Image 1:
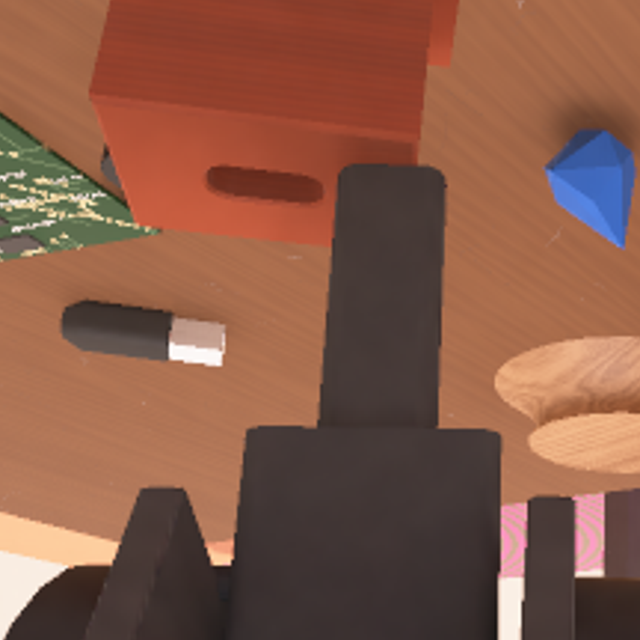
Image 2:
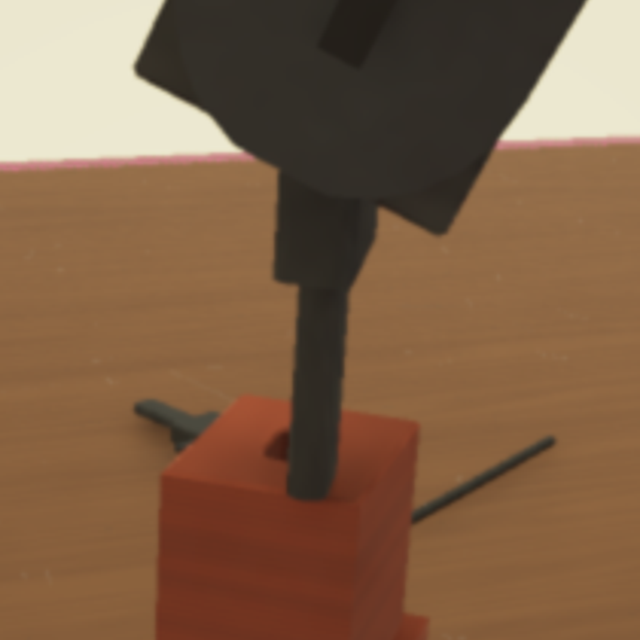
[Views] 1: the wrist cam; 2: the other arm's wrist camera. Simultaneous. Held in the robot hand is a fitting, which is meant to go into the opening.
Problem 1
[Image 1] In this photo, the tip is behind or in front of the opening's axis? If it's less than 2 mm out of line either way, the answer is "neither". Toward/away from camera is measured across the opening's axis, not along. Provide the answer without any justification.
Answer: In front

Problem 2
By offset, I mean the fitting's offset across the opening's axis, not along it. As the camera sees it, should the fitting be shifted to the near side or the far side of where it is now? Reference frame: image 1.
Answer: the far side

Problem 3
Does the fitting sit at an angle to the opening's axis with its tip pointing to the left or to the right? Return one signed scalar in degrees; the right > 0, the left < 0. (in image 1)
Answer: -2

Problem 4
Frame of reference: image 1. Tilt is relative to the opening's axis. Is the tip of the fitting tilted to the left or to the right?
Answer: The tip is tilted to the left.

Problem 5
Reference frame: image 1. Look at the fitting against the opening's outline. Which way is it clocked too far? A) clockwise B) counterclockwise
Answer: B

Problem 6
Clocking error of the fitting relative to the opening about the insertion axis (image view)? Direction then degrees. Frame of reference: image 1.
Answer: CCW 7 deg

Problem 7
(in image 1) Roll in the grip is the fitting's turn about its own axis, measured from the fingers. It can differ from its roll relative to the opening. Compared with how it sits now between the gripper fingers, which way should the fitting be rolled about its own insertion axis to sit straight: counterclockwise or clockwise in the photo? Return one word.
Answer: counterclockwise

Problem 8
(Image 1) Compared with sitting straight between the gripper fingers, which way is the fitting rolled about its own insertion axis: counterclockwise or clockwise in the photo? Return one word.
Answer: clockwise

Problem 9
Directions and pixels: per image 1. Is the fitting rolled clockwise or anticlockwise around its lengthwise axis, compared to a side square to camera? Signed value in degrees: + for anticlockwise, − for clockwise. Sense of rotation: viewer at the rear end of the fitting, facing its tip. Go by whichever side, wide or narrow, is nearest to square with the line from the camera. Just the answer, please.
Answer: 7
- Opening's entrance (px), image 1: [265, 187]
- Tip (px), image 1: [392, 177]
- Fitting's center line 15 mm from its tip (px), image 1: [379, 394]
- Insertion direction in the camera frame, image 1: [0.04, -0.92, 0.38]
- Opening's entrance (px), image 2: [296, 443]
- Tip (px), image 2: [311, 483]
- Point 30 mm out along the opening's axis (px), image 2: [319, 68]
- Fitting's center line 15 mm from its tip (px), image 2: [323, 296]
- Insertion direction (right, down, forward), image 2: [-0.06, 0.92, 0.39]
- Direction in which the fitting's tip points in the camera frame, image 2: [-0.05, 0.90, 0.43]
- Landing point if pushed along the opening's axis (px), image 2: [311, 486]
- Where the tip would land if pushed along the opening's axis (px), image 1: [393, 173]

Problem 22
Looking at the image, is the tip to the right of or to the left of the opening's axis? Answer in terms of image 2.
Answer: Right

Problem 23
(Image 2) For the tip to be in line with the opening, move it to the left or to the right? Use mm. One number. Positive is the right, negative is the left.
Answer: -1
